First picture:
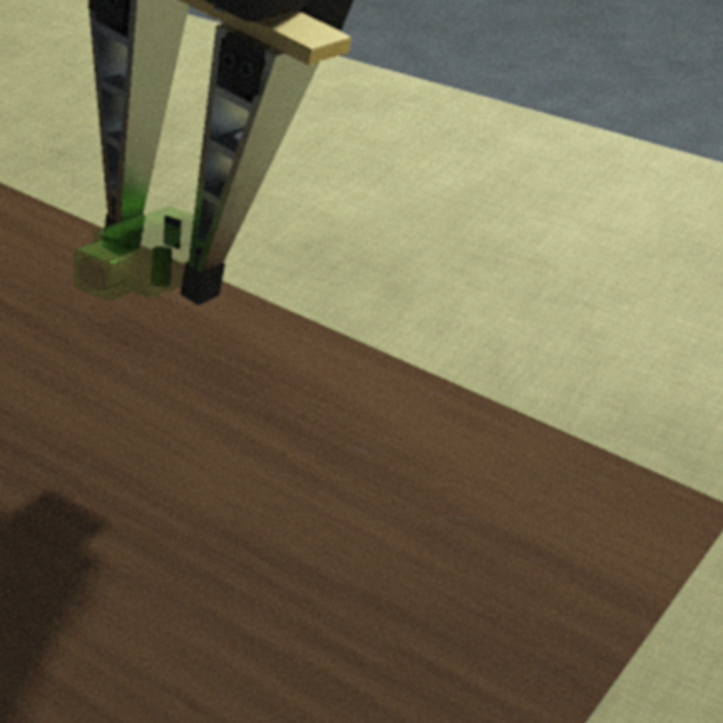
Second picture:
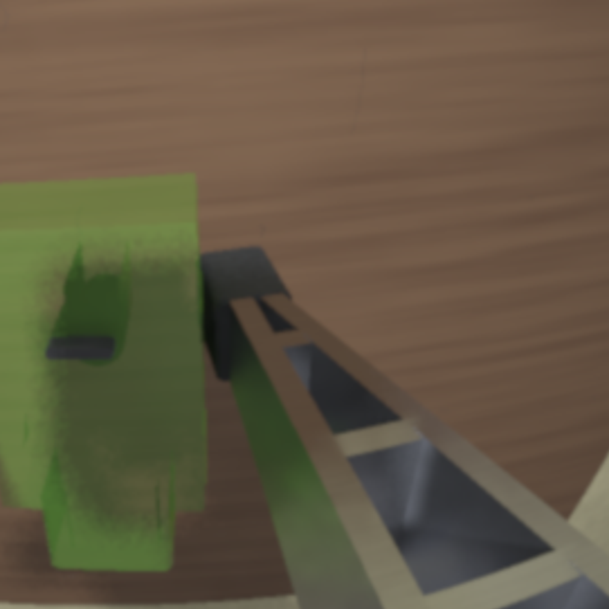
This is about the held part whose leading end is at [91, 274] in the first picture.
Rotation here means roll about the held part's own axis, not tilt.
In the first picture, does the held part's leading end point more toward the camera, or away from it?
toward
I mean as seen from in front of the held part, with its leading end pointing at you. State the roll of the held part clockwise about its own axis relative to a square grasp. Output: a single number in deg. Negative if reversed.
-10
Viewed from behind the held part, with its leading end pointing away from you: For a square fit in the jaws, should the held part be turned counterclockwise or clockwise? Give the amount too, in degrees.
10 deg counterclockwise
